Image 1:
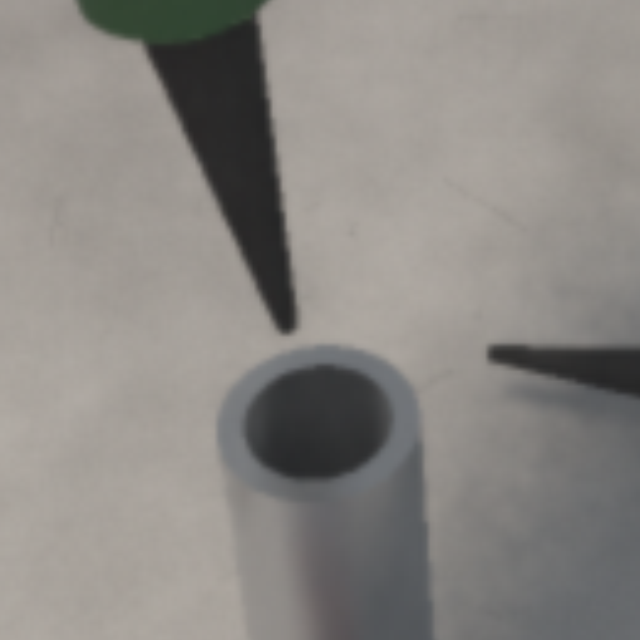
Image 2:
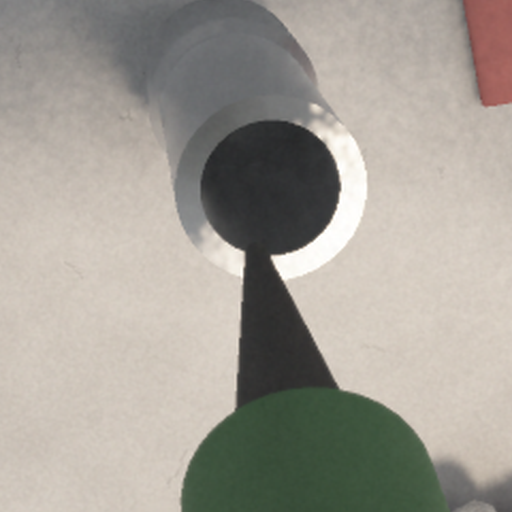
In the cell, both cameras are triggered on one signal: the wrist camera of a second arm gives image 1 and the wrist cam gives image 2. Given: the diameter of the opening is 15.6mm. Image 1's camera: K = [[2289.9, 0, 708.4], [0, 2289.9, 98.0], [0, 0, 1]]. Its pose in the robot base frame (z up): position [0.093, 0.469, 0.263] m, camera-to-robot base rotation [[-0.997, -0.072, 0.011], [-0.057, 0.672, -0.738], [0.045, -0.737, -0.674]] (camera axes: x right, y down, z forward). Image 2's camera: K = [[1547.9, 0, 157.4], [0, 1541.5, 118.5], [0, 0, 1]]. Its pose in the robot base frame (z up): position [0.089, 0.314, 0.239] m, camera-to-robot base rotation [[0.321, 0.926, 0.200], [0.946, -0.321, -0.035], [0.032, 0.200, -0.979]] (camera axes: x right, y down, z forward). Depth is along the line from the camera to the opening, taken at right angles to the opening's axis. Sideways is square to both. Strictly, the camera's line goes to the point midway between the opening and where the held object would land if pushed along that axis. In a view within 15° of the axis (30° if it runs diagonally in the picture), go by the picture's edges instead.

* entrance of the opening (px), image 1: (318, 421)
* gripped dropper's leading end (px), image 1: (287, 325)
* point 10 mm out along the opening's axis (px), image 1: (311, 358)
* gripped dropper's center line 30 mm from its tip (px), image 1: (221, 101)
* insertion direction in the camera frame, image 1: [-0.05, 0.74, 0.67]
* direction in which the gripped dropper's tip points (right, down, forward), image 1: [0.09, 0.77, 0.63]
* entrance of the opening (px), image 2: (270, 188)
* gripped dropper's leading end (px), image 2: (256, 252)
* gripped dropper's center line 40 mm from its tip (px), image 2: (301, 464)
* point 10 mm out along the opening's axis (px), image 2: (280, 212)
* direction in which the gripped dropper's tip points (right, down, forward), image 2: [-0.03, -0.34, 0.94]
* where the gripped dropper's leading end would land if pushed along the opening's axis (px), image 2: (247, 226)
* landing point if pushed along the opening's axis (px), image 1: (295, 391)

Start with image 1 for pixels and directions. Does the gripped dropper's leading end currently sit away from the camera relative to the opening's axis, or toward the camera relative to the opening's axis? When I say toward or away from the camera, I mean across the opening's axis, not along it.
away

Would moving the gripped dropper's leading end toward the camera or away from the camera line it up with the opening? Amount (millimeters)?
toward, 4.5 mm

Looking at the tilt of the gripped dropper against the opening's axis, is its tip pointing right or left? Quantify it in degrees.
right, 7°

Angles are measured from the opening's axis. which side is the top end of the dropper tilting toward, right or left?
left

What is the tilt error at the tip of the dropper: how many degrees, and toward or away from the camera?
5° toward the camera

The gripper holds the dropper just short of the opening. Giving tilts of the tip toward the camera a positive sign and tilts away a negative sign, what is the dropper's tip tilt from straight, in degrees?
+5°

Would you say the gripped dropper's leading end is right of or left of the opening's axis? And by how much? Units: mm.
left, 2.1 mm

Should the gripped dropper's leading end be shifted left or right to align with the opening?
right
